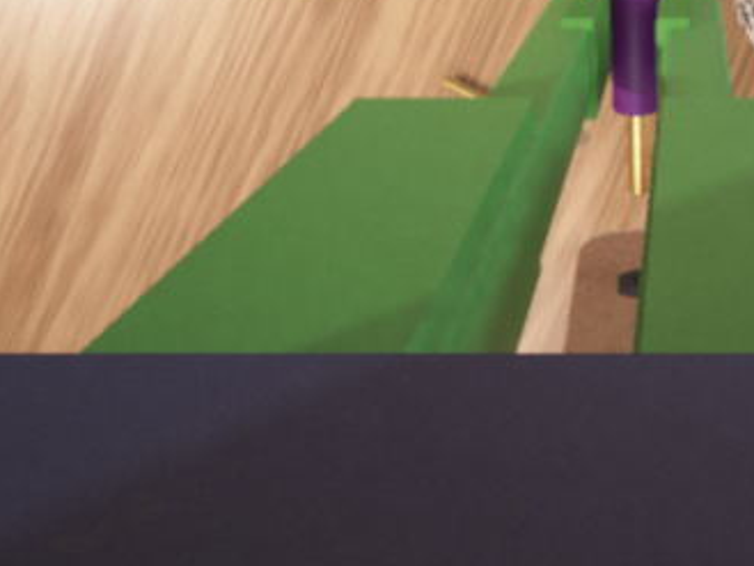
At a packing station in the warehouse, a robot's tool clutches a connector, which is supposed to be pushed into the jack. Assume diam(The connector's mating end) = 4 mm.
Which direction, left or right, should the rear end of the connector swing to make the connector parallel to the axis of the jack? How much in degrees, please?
left, 1°
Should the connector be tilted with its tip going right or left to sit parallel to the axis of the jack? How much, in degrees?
right, 1°
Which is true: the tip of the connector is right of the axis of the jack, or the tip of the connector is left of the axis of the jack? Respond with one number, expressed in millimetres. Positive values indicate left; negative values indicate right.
0.1
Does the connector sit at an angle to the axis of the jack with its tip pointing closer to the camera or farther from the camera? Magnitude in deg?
farther, 12°
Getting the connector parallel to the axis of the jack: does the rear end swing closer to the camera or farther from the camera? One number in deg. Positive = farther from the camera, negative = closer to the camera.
12
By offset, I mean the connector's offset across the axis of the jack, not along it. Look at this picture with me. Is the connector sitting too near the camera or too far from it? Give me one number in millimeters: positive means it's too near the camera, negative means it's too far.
+6.7 mm
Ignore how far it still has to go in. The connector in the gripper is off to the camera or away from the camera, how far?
To the camera, 6.7 mm.
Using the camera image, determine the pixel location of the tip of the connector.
(638, 192)
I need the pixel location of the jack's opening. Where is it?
(641, 279)
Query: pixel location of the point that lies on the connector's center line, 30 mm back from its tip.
(636, 45)
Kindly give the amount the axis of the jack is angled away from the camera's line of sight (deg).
66°
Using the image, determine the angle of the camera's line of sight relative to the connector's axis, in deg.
60°
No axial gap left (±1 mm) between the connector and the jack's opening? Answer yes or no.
no
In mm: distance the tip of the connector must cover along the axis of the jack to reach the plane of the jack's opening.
19.8 mm
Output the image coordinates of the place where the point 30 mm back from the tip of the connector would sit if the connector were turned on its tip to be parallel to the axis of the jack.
(634, 38)
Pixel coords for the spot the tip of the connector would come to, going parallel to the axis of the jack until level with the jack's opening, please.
(641, 294)
